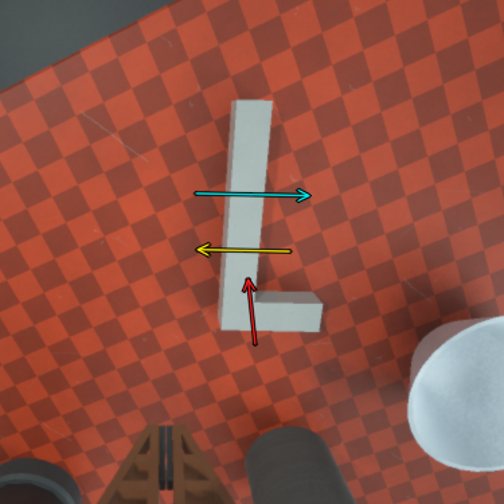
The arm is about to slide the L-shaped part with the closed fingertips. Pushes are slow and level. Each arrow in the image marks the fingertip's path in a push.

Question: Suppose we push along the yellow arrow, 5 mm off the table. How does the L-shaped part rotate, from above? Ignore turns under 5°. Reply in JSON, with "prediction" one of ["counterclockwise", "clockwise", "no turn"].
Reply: {"prediction": "clockwise"}
